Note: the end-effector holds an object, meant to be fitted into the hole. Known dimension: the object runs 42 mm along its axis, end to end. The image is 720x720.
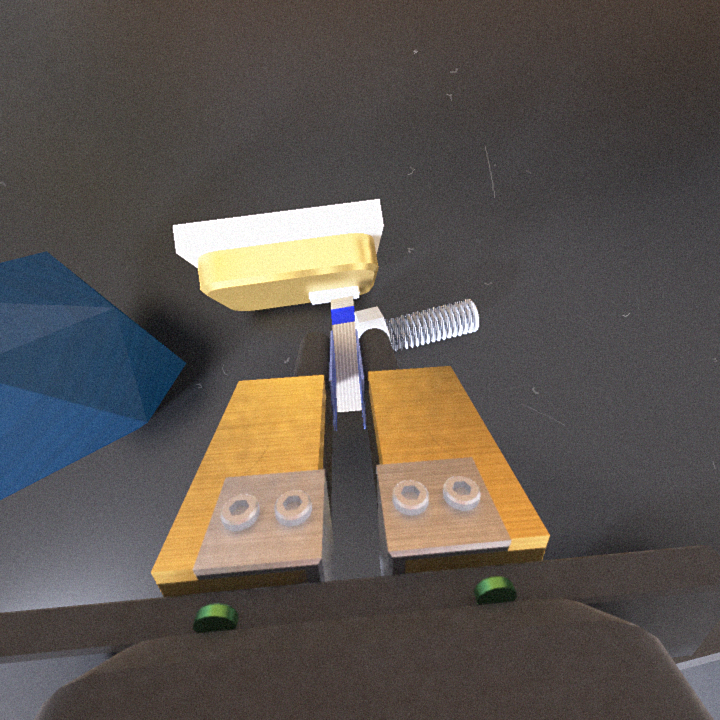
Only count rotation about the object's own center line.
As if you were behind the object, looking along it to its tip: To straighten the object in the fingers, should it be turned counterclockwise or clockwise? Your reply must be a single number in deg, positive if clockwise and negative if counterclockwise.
+18
